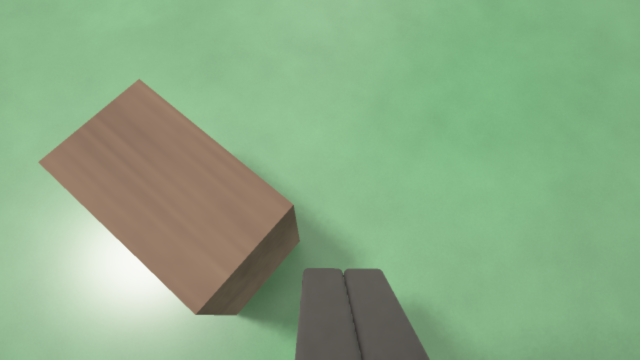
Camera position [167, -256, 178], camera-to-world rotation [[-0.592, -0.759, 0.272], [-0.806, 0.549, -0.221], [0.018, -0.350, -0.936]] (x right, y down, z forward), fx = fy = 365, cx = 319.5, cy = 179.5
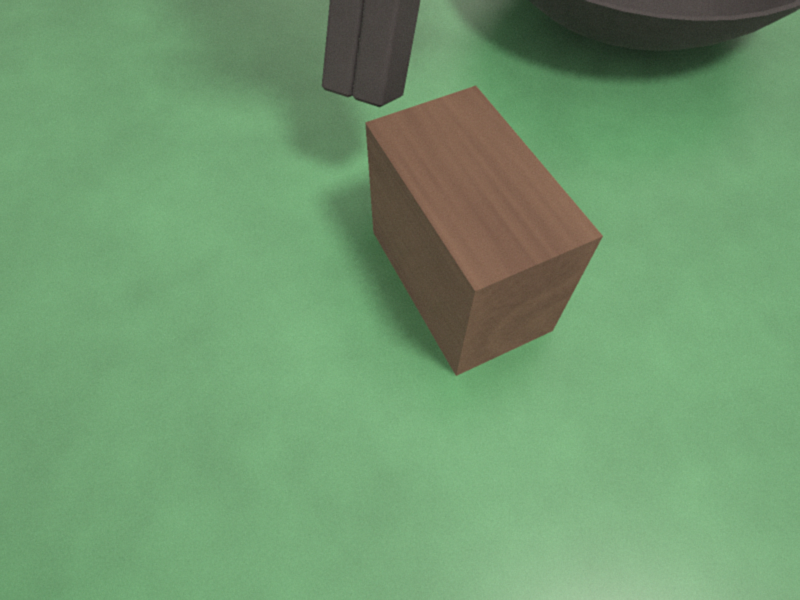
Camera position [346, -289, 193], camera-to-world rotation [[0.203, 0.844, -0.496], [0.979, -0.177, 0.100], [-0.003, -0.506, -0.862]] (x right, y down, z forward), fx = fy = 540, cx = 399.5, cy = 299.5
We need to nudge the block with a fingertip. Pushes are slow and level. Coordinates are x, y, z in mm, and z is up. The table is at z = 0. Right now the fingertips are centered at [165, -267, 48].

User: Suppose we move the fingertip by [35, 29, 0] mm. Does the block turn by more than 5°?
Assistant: Yes
